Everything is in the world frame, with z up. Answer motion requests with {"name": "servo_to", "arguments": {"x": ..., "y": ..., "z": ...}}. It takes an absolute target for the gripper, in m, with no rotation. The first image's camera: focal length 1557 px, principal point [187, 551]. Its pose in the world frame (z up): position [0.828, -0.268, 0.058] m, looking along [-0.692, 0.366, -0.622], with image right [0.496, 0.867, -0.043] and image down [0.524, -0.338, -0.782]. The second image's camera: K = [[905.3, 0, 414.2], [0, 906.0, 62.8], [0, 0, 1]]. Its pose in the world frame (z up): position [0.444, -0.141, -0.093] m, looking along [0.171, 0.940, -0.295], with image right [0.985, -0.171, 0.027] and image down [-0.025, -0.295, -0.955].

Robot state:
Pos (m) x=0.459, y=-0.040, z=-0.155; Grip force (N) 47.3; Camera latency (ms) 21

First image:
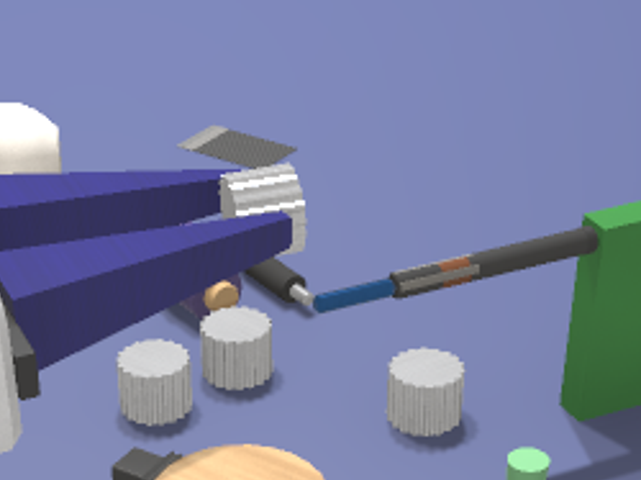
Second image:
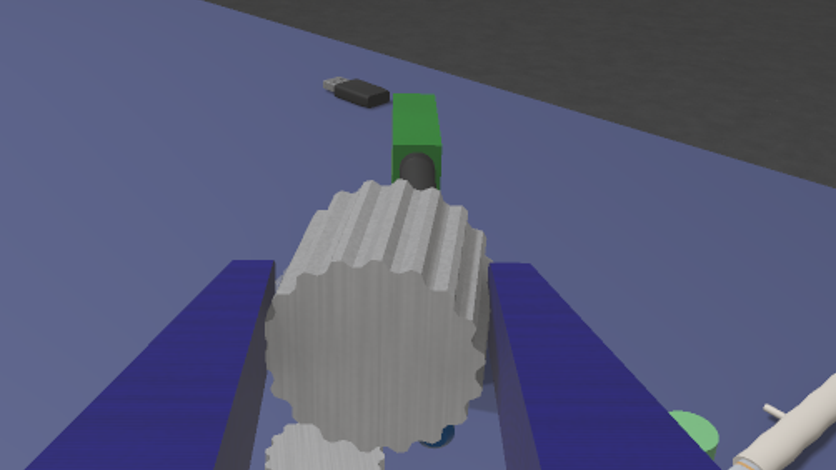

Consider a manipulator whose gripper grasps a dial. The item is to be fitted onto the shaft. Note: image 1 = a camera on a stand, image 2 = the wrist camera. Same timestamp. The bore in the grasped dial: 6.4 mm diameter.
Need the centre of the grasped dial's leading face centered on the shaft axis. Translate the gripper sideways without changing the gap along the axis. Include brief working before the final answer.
Now at x=0.459, y=-0.040, z=-0.155
Move by x=0.006, y=-0.001, z=-0.031
x: 0.459 + 0.006 = 0.465
y: -0.040 - 0.001 = -0.041
z: -0.155 - 0.031 = -0.186
Final answer: {"name": "servo_to", "arguments": {"x": 0.465, "y": -0.041, "z": -0.186}}
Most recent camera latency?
21 ms
